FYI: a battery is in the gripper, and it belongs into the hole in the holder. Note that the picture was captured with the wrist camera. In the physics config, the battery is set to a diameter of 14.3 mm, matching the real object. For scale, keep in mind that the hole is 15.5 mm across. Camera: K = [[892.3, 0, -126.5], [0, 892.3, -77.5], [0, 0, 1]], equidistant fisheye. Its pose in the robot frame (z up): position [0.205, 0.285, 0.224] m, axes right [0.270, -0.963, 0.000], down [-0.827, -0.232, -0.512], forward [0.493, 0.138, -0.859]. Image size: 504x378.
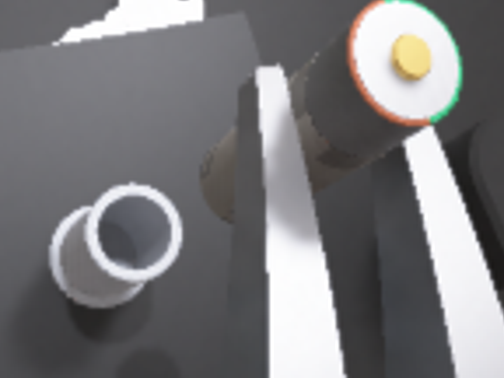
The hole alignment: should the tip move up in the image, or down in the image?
up

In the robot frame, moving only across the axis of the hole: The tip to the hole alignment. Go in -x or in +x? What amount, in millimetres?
0 mm

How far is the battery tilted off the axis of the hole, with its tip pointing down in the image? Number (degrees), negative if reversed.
-1

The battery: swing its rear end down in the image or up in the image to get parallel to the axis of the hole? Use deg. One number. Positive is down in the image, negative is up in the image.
-1

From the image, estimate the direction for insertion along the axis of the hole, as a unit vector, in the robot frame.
[0.00, 0.00, -1.00]

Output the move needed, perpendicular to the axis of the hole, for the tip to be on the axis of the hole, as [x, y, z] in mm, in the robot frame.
[0.4, 4.8, 0.0]

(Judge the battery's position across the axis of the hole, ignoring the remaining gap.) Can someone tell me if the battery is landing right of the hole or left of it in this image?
It's landing right of it.

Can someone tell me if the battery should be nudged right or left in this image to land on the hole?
It should be nudged left.

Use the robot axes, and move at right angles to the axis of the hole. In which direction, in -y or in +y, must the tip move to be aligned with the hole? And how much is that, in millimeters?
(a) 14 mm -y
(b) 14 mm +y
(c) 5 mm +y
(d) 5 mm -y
c

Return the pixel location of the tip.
(242, 180)

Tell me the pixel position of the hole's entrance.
(134, 232)

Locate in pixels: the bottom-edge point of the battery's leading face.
(248, 226)

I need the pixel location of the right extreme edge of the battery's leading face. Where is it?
(284, 176)

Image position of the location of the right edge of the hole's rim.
(171, 229)

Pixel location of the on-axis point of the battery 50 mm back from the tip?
(408, 59)

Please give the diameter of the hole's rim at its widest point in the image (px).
77 px

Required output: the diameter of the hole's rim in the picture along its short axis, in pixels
74 px

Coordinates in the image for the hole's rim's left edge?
(97, 234)

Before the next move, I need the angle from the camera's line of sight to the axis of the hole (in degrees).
19°

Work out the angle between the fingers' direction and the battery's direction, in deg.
89°

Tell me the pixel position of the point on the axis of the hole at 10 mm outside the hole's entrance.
(149, 221)

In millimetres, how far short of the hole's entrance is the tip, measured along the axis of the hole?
45 mm

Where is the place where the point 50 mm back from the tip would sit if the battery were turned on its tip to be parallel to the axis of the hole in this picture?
(413, 50)

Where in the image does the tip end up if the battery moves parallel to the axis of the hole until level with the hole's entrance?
(157, 238)
